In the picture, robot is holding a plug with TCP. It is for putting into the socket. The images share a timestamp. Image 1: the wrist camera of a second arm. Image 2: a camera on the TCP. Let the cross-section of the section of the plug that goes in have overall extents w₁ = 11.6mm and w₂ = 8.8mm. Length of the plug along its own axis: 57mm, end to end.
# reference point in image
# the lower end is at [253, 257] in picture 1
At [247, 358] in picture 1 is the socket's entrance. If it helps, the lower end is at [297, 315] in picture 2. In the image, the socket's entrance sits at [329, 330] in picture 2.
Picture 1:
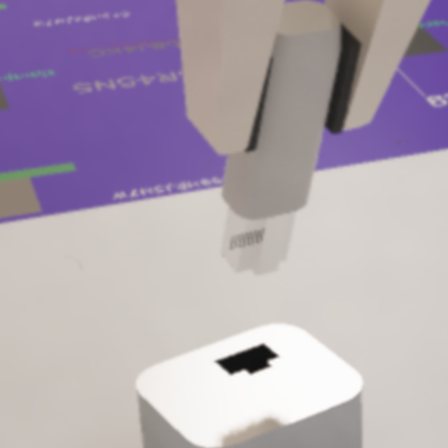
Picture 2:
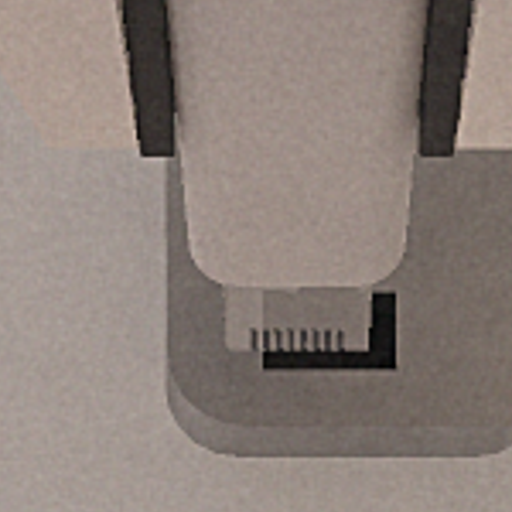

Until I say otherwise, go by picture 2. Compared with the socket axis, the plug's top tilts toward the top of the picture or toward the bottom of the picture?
Up

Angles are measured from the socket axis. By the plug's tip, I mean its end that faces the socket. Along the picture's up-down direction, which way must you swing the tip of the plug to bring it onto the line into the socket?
Upward
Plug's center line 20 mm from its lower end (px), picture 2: [297, 189]
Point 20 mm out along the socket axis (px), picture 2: [349, 281]

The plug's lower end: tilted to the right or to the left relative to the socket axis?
Right

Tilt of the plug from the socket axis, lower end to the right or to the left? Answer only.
Right

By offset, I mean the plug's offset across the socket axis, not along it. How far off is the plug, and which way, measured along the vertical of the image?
3.2 mm toward the bottom
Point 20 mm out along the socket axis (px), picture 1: [242, 274]
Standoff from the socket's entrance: 20.9 mm
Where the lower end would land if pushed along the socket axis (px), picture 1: [258, 345]
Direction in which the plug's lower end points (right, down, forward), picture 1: [-0.23, 0.76, 0.61]
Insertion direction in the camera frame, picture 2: [-0.07, 0.09, 0.99]
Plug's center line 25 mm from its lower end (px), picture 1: [272, 158]
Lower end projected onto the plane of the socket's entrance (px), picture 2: [281, 363]
